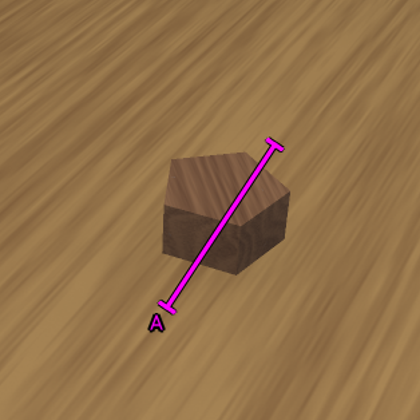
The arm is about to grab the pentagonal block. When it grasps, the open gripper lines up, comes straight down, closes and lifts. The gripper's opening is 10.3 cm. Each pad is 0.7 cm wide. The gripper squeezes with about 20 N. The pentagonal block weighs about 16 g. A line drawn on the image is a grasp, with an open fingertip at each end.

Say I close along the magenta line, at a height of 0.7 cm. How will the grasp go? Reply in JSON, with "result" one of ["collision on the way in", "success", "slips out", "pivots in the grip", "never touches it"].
{"result": "success"}
